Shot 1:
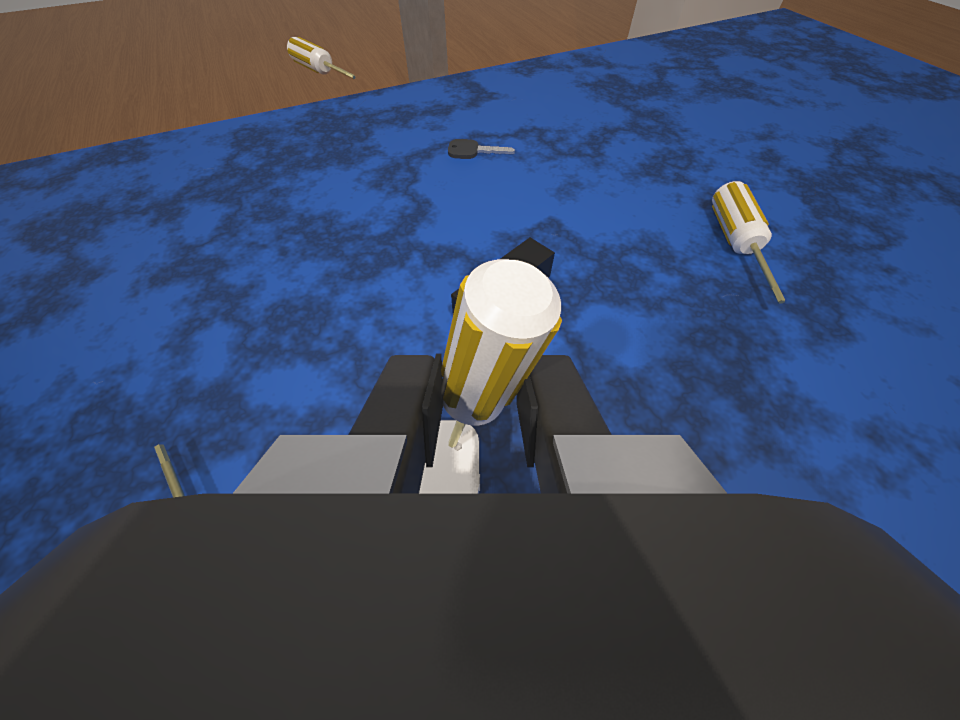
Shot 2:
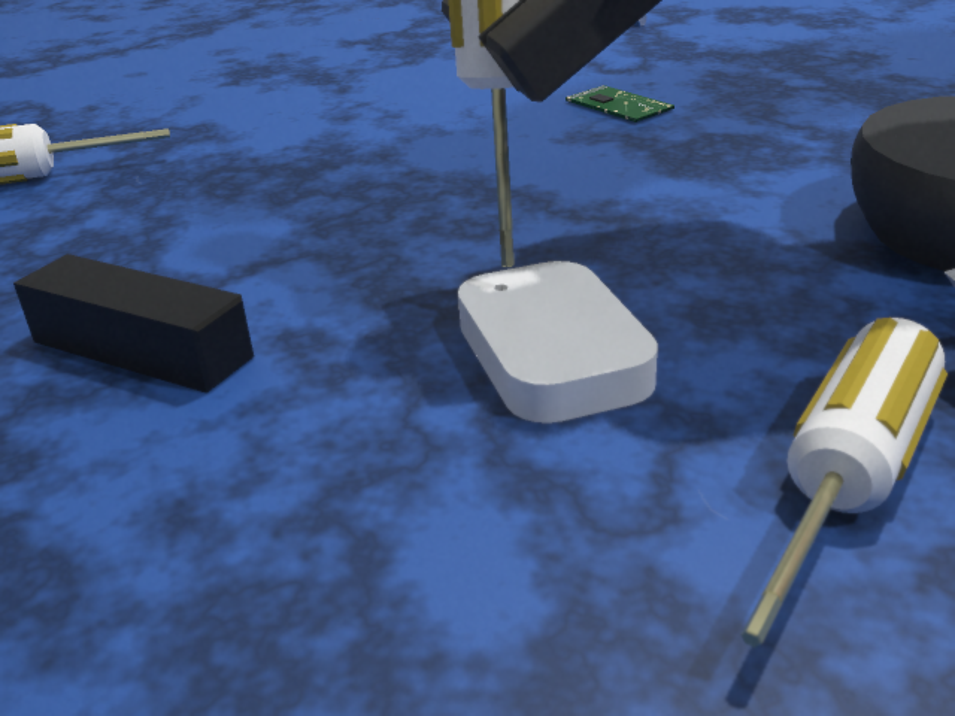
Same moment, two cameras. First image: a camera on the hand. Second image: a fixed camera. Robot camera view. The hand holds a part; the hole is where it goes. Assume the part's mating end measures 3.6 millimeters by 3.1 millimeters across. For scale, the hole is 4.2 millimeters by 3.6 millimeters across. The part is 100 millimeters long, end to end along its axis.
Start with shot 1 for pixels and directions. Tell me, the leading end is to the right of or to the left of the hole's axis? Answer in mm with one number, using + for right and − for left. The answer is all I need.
-2

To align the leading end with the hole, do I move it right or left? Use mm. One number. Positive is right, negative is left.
2
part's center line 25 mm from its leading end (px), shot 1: [461, 422]
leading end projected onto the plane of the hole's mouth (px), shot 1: [453, 449]
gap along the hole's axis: 7 mm
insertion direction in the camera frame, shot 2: [0.05, 0.84, 0.53]
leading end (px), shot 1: [452, 443]
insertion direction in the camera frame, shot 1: [0.00, 0.54, 0.84]
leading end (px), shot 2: [507, 265]
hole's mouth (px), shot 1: [457, 446]
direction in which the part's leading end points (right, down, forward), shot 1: [-0.19, 0.49, 0.85]

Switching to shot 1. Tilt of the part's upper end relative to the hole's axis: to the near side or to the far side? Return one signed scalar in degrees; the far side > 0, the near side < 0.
-5

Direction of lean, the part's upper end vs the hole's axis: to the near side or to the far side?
near side

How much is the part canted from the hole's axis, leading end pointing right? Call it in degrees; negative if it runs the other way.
-10

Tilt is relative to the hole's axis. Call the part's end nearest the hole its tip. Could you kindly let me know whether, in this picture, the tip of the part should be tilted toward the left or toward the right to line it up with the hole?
The tip should be tilted toward the right.
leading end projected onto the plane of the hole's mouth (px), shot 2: [508, 289]

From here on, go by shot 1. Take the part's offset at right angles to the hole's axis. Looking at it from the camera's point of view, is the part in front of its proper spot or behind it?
front

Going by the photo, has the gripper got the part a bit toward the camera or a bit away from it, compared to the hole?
A bit toward the camera, 1 mm.

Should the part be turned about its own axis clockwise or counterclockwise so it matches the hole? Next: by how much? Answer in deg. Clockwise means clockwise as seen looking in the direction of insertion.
Unclear from this view: probably between 10° clockwise and 20° counterclockwise. I'd look again from closer, or from another side.
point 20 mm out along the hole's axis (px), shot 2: [497, 219]
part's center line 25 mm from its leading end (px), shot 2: [502, 171]
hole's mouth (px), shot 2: [501, 287]

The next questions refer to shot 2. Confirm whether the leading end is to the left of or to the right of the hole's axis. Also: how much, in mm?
right, 2 mm

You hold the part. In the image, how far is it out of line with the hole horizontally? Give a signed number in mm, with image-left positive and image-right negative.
-2 mm
